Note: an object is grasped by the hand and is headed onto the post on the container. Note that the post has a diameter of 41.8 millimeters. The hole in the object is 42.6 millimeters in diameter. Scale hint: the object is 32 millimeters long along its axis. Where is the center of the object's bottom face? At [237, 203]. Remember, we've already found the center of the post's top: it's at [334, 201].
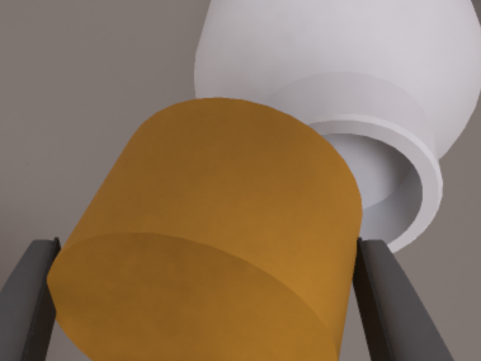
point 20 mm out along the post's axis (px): [336, 276]

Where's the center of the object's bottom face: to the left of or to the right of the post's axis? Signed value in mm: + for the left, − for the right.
19.0

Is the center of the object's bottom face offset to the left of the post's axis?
yes
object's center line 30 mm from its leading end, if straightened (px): [218, 336]

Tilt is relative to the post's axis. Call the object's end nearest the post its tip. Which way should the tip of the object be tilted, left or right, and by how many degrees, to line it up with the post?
Left, 9 degrees
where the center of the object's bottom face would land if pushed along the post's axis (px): [241, 169]
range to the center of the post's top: 12.3 cm

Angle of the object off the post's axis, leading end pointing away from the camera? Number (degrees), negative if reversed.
0
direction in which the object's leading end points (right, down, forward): [0.28, -0.71, 0.64]

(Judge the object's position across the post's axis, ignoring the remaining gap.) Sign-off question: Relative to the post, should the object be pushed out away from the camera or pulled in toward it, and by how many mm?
Out away from the camera, 7.5 mm

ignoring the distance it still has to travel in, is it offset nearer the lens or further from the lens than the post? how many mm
nearer the lens, 7.5 mm
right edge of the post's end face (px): [436, 206]
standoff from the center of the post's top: 9.9 mm
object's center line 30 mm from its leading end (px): [188, 331]
